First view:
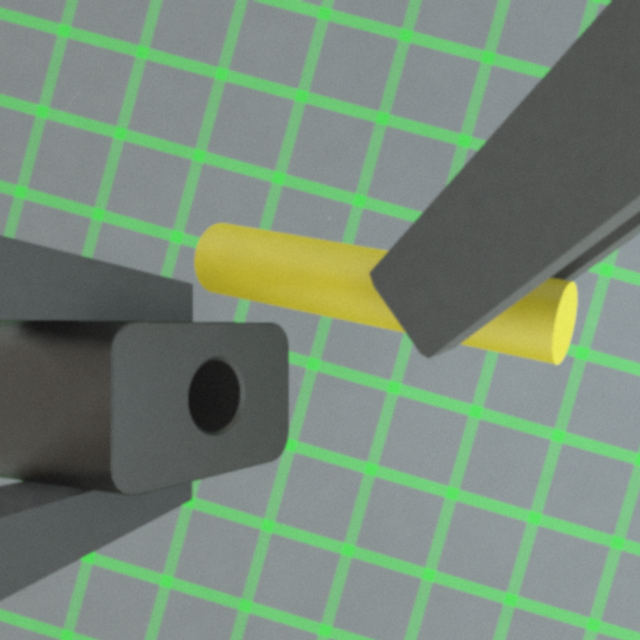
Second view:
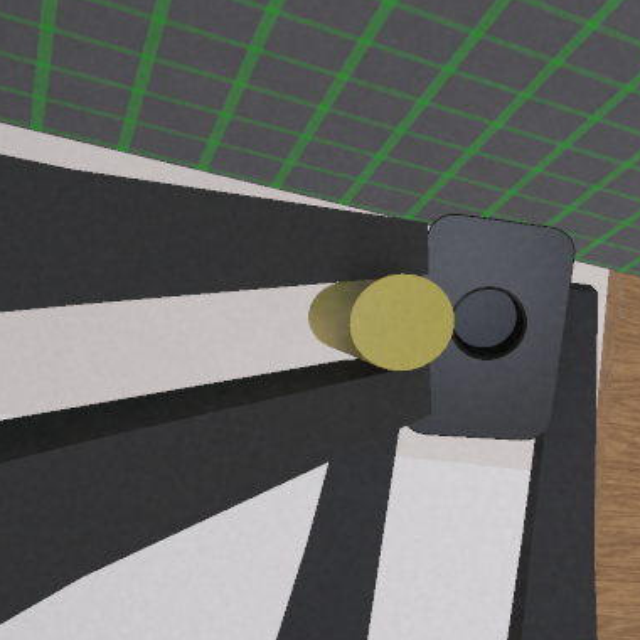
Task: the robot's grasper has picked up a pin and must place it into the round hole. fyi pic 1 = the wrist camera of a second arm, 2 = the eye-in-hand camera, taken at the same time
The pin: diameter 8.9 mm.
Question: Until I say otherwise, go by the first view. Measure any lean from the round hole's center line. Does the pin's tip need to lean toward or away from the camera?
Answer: It needs to lean away from the camera.

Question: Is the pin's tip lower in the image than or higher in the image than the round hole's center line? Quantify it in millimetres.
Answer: higher, 18 mm

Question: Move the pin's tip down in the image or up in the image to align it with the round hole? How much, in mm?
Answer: down, 18 mm

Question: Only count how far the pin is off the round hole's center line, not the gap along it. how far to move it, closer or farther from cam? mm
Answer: farther, 1 mm

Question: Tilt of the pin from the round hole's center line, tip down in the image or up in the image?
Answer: up
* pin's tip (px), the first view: [219, 258]
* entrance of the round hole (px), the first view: [218, 396]
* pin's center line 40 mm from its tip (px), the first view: [517, 314]
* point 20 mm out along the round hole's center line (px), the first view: [349, 403]
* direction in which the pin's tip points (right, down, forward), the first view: [-0.92, -0.19, 0.33]
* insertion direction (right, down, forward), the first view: [-0.92, -0.02, 0.40]
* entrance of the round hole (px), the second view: [488, 323]
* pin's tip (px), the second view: [346, 315]
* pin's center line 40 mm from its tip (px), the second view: [394, 321]
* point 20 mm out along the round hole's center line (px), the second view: [495, 334]
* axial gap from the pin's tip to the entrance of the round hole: 1 mm
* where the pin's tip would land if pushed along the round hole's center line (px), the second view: [347, 315]
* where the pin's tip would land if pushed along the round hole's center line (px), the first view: [213, 258]

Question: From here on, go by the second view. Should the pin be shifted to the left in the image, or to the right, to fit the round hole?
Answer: It should be shifted to the right.

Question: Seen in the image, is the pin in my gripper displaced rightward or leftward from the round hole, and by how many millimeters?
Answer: Leftward, 18 mm

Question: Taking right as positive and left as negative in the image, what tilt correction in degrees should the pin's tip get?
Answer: 10.5°

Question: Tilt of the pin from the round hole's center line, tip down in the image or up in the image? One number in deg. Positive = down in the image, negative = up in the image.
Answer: 2.3

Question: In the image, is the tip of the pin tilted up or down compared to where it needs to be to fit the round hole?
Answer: down
